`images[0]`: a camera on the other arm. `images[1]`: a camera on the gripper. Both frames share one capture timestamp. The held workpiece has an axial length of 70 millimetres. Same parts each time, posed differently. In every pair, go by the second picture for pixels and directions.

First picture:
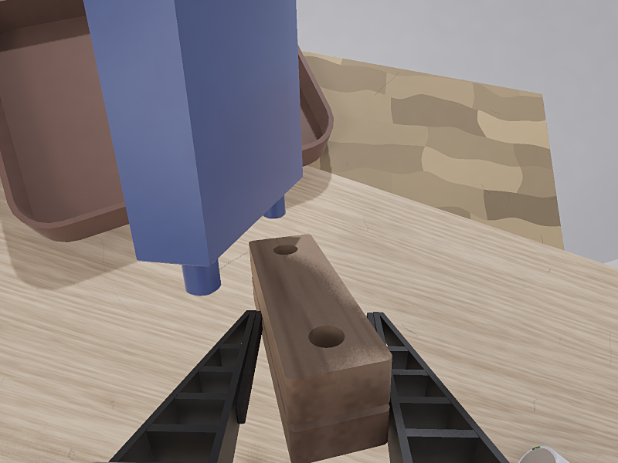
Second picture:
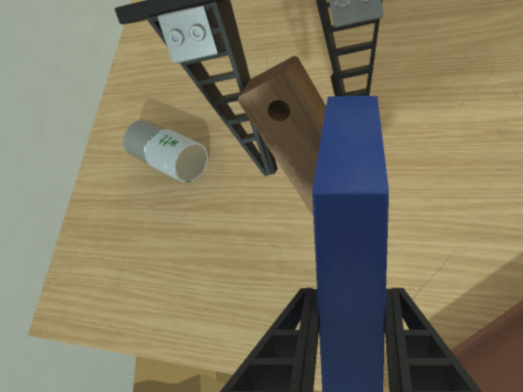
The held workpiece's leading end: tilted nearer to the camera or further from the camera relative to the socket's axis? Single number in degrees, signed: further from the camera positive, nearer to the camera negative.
0.0

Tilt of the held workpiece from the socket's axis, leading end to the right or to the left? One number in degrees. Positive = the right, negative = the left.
0.0

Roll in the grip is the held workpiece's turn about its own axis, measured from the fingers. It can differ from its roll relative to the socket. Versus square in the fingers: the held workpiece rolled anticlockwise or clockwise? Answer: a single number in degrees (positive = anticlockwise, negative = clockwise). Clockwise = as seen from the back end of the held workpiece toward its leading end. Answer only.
0.0

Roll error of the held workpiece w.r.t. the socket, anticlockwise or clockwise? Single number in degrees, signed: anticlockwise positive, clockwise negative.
-27.4

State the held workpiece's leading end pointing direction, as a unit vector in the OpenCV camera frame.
[0.01, -0.46, 0.89]

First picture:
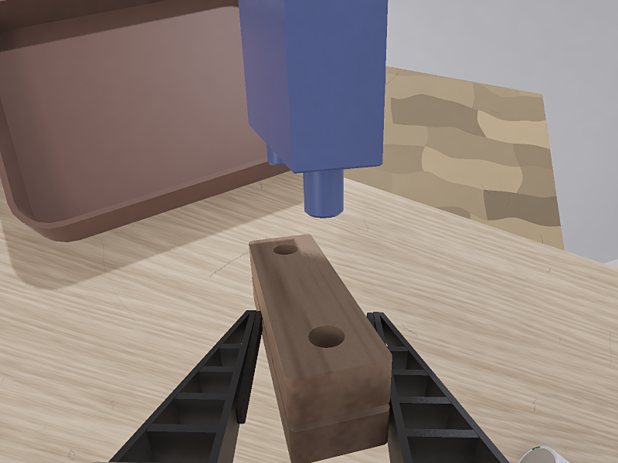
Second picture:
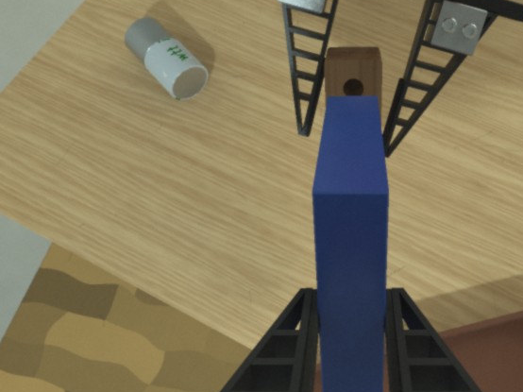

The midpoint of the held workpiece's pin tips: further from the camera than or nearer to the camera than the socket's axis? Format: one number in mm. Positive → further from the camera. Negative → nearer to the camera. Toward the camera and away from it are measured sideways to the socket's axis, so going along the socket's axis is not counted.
0

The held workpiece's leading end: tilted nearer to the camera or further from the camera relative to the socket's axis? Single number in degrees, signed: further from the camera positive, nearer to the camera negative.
0.0

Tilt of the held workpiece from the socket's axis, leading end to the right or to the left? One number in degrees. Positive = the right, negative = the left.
0.0

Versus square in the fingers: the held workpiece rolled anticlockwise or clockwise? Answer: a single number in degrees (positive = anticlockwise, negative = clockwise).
0.0

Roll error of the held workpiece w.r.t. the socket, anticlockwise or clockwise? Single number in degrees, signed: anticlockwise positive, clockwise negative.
0.0

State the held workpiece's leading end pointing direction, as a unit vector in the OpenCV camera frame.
[0.01, -0.46, 0.89]

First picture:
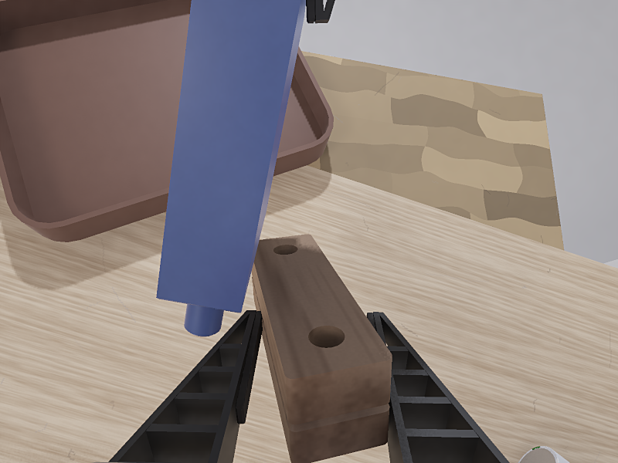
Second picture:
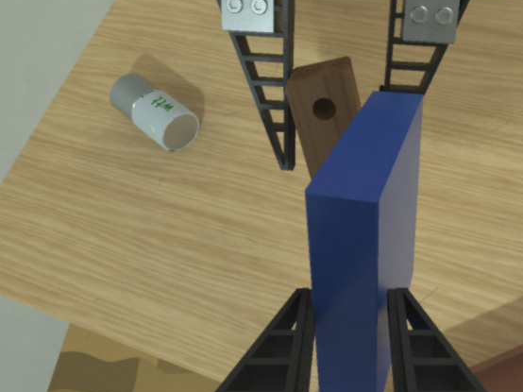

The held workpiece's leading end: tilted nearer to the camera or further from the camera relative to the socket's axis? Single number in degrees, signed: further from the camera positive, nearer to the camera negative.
-2.4

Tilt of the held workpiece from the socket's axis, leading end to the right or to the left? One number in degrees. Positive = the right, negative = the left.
14.6

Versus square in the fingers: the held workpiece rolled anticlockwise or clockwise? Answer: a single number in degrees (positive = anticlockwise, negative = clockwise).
0.4

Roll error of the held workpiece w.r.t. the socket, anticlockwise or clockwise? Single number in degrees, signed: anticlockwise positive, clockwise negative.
-12.1

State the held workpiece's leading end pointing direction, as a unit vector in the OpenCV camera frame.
[0.26, -0.48, 0.84]

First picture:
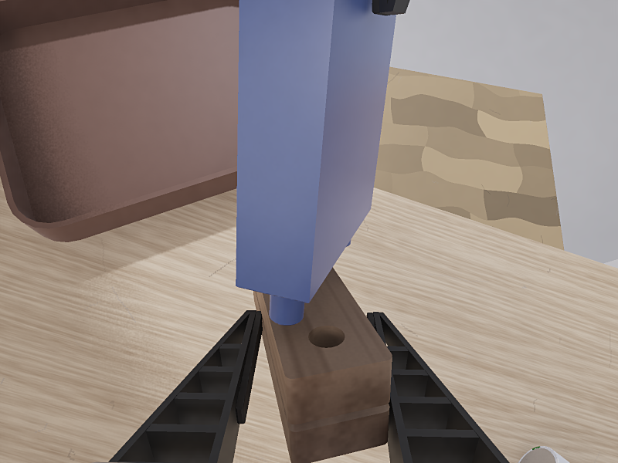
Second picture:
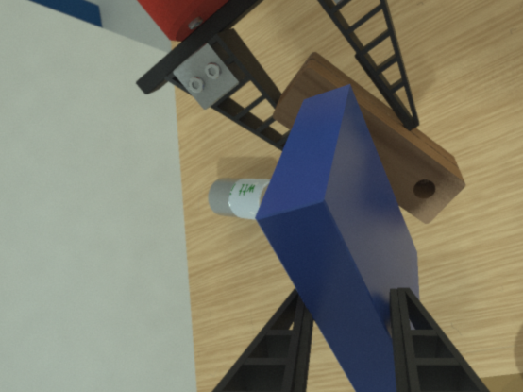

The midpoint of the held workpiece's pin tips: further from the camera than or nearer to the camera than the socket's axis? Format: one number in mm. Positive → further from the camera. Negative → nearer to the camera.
5

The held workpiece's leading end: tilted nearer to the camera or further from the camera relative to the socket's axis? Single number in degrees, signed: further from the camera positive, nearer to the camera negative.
-4.4

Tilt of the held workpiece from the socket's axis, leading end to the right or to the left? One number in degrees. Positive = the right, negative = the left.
4.3

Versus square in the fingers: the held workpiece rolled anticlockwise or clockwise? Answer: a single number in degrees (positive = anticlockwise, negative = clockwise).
20.5

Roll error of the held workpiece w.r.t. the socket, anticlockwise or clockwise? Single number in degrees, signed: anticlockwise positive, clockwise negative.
-31.7

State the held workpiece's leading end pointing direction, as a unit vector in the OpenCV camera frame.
[0.08, -0.53, 0.85]
